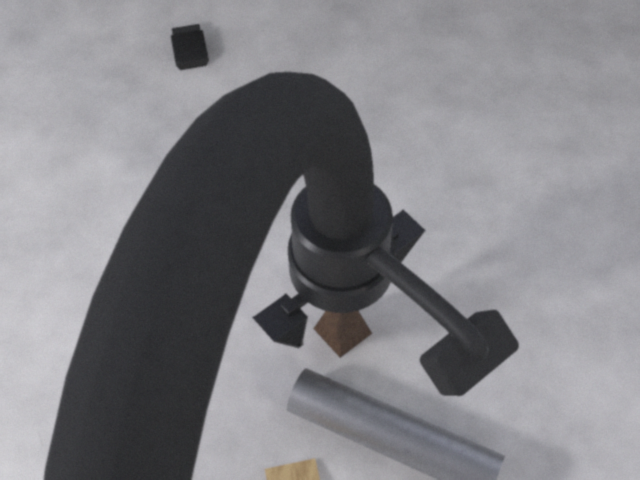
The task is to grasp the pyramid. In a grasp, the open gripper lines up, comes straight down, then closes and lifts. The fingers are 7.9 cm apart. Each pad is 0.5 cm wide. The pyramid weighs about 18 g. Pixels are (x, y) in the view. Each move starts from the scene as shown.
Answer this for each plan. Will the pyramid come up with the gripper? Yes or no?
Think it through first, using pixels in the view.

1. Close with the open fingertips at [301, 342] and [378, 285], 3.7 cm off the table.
Way in: clear.
The fingers overlap it by 2.5 cm from their tips.
Width at the pads: 1.7 cm
Once gripped, the pads press on it about 15° from head-on.
Weight: about 18 g
Center of mass: [342, 320], 0.2 cm horizontally from the middle of where it's gripped
The pads can hold that.
Answer: Yes

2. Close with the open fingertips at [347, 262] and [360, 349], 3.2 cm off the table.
Way in: clear.
The fingers overlap it by 2.1 cm from their tips.
They meet a corner or a slope.
That's too steep for friction to hold.
Answer: No

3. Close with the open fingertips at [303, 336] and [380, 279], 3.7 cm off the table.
Way in: clear.
The fingers overlap it by 2.5 cm from their tips.
Width at the pads: 1.7 cm
Once gripped, the pads press on it about 15° from head-on.
Weight: about 18 g
Center of mass: [342, 320], 0.2 cm horizontally from the middle of where it's gripped
The pads can hold that.
Answer: Yes

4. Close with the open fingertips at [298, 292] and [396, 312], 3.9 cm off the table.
Way in: clear.
The fingers overlap it by 2.2 cm from their tips.
They meet a corner or a slope.
That's too steep for friction to hold.
Answer: No

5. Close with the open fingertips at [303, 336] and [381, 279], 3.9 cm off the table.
Way in: clear.
The fingers overlap it by 2.3 cm from their tips.
Width at the pads: 1.6 cm
Once gripped, the pads press on it about 15° from head-on.
Weight: about 18 g
Center of mass: [342, 320], 0.1 cm horizontally from the middle of where it's gripped
The pads can hold that.
Answer: Yes

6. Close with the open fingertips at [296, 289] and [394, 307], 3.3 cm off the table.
Way in: clear.
The fingers overlap it by 1.2 cm from their tips.
They meet a corner or a slope.
That's too steep for friction to hold.
Answer: No

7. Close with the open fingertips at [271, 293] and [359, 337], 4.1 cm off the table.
Way in: clear.
Between the pads: nothing. They close 0.4 cm to the side of it.
Answer: No

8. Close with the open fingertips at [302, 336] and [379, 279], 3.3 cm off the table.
Way in: clear.
The fingers overlap it by 2.8 cm from their tips.
Width at the pads: 1.9 cm
Once gripped, the pads press on it about 15° from head-on.
Weight: about 18 g
Center of mass: [342, 320], 0.4 cm horizontally from the middle of where it's gripped
The pads can hold that.
Answer: Yes
